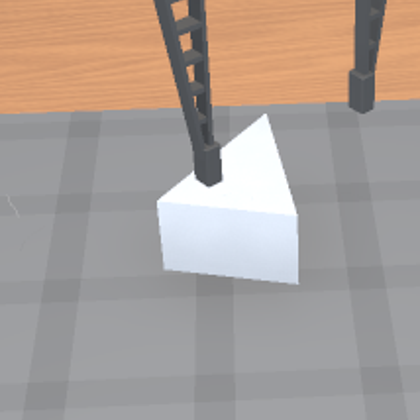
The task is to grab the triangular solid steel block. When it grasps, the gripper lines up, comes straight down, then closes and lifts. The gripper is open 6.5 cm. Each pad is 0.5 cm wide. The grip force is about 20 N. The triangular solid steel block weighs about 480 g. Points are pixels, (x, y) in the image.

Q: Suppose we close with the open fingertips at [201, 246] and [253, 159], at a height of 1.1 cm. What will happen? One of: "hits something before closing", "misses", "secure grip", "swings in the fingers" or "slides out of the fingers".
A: hits something before closing
